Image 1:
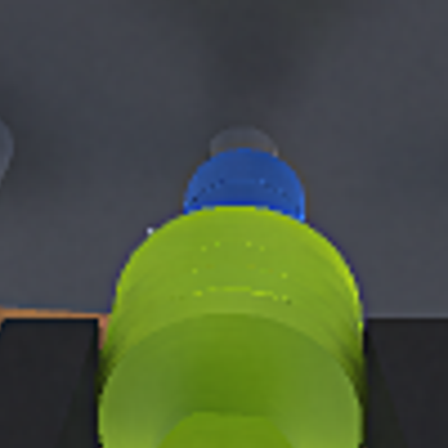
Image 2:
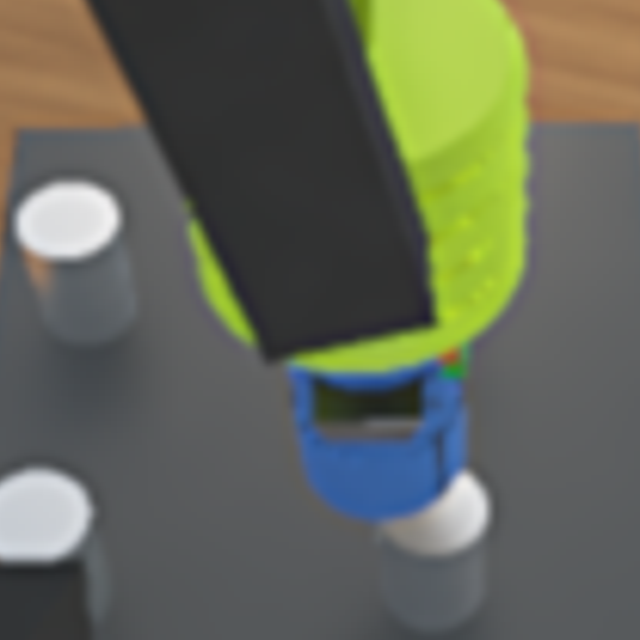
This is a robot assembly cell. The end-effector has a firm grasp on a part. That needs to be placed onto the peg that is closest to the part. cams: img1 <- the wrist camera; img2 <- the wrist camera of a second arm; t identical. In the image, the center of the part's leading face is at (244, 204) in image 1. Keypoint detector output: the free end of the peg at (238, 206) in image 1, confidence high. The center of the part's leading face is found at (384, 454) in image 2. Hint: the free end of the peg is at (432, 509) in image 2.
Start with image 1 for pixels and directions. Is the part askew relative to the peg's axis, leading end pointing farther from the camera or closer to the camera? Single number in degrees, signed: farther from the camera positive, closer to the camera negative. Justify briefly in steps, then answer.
Leading end at (244, 204)
50 mm back along its center line: (234, 349)
If it were straight, that would be at (235, 360)
The difference has a component of 10.8 px closer to the camera
At about 6.0 px/mm, that's 10.8 / 6.0 = 1.8 mm
Its rear end leans asin(1.8 / 50) = 2° that way, so its leading end points farther from the camera
=> 2
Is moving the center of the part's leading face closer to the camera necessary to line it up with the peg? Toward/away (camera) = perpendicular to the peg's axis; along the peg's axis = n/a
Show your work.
Image 1: leading end at (244, 204), peg at (238, 206)
Image 2: leading end at (384, 454), peg at (432, 509)
Let g be the gap along the axis, d the offset away from image 1's camera, and s the offset to the right in image 1
s ≈ 1.1 mm
In image 1 it looks -0.5 mm out along the axis: 0.44 g + 0.9 d = -0.5
In image 2 it looks 7.2 mm out along the axis: 0.55 g + 0.02 d + 0.84 s = 7.2
Solving: g = 11.6 mm, d = -6.2 mm
=> no
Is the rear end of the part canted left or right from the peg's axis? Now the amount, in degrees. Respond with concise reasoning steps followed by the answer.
Leading end at (244, 204)
50 mm back along its center line: (234, 349)
If it were straight, that would be at (235, 360)
The difference has a component of 1.1 px left
At about 7.15 px/mm, that's 1.1 / 7.15 = 0.2 mm
Its rear end leans asin(0.2 / 50) = 0° that way
=> 0°
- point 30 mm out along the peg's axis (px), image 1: (233, 286)
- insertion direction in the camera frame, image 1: [0.04, -0.51, 0.86]
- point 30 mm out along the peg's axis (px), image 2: (432, 375)
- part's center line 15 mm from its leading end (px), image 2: (376, 385)
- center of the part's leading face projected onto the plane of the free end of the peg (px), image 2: (386, 503)
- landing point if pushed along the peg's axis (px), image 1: (246, 176)
